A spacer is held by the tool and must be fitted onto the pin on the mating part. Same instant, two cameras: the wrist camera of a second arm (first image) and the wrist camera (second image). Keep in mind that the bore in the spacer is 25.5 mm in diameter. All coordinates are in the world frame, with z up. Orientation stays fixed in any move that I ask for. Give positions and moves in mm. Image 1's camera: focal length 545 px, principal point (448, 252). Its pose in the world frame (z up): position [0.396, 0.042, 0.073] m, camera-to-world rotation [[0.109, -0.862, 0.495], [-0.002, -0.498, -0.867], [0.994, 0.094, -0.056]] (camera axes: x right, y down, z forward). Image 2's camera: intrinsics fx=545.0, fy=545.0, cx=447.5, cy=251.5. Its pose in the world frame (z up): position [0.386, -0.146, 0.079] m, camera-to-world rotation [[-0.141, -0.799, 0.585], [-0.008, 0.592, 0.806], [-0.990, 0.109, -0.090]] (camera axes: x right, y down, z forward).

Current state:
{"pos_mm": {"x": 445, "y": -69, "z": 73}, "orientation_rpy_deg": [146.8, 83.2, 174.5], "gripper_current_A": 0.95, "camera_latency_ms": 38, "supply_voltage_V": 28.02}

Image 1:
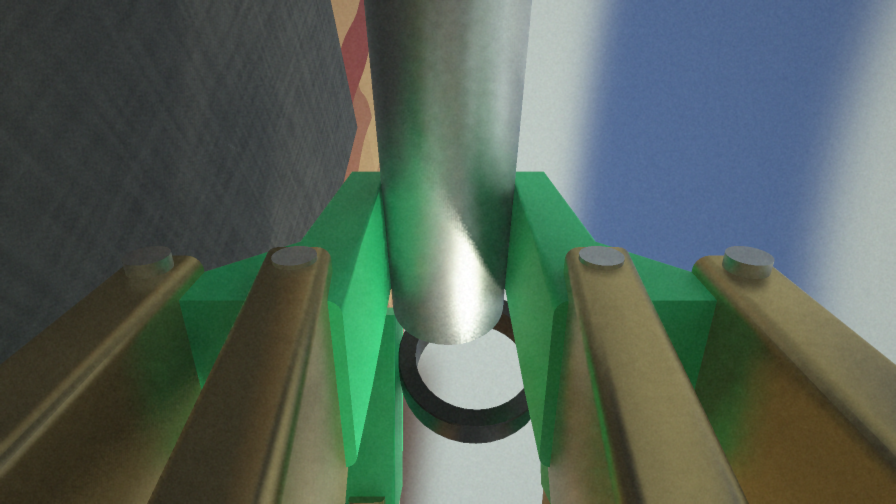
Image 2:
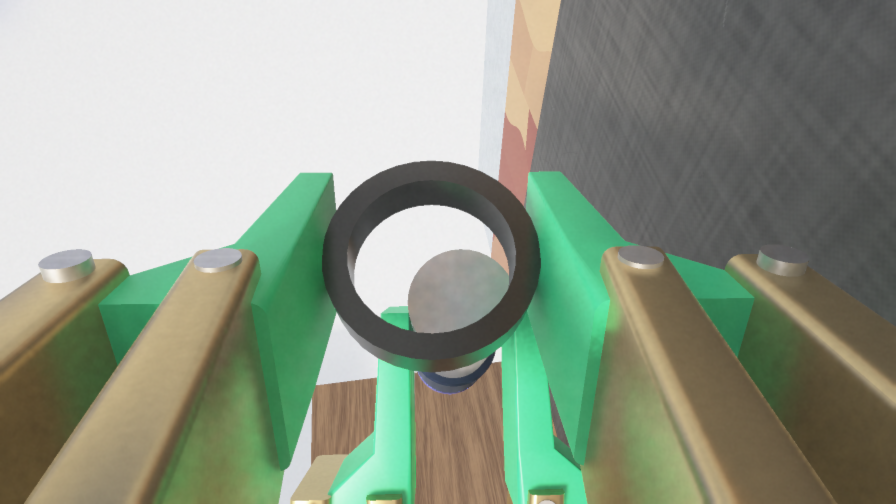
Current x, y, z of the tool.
{"x": 445, "y": -69, "z": 73}

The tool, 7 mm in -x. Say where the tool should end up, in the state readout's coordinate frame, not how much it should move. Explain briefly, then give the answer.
Now at {"x": 445, "y": -69, "z": 73}
Move by {"x": -7, "y": 0, "z": 0}
x: 445 - 7 = 438
y: -69 + 0 = -69
z: 73 + 0 = 73
Final answer: {"x": 438, "y": -69, "z": 73}
